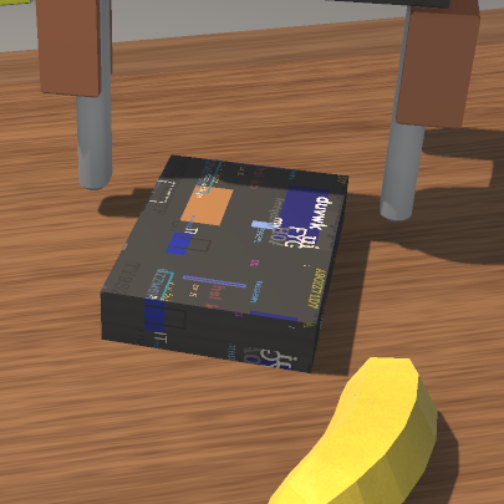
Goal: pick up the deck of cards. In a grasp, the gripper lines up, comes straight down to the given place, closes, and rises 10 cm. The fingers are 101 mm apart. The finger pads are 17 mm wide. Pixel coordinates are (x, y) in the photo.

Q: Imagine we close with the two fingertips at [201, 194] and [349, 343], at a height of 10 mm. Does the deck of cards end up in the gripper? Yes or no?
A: No
